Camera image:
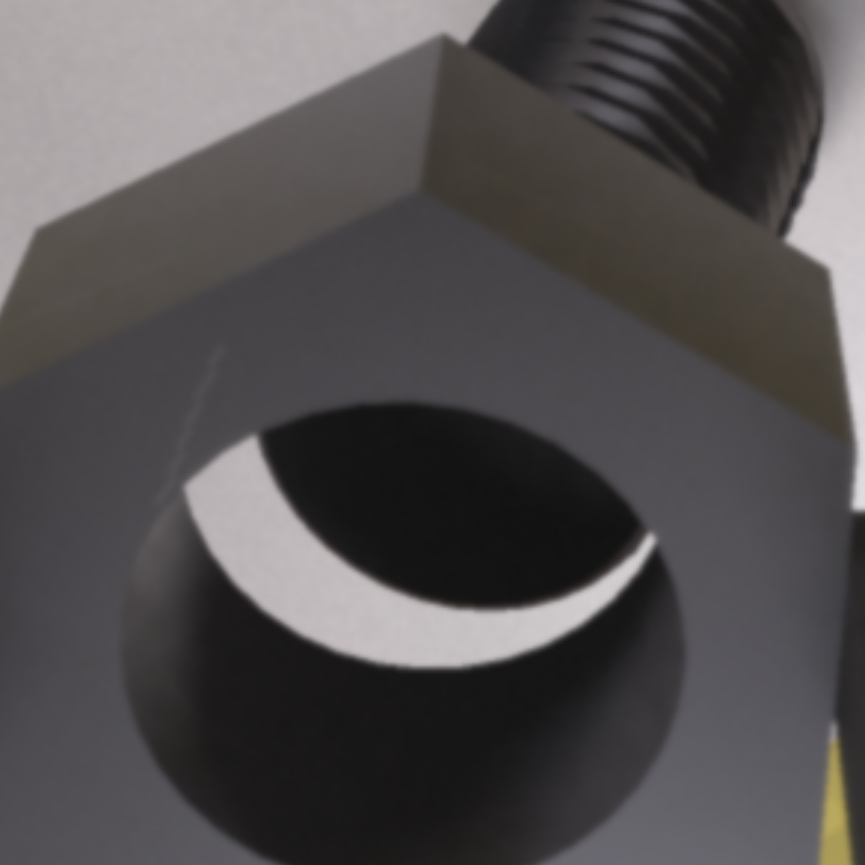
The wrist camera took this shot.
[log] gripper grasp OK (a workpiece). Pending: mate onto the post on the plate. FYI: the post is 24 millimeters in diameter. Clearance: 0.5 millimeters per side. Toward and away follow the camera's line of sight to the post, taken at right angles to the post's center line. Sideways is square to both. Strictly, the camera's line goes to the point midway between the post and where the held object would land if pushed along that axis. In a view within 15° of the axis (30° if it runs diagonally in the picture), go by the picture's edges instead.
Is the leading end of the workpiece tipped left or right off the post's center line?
left

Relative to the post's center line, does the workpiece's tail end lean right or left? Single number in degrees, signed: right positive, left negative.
+11

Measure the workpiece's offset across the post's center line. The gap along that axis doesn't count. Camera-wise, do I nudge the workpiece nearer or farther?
farther

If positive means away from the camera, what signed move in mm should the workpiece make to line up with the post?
+1.0 mm
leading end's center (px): [429, 450]
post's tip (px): [459, 421]
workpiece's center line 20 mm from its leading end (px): [404, 651]
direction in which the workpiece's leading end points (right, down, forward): [-0.04, -0.39, 0.92]
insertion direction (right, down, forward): [0.17, -0.38, 0.91]
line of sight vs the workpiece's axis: 27°
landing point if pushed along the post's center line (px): [458, 402]
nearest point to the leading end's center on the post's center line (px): [430, 470]
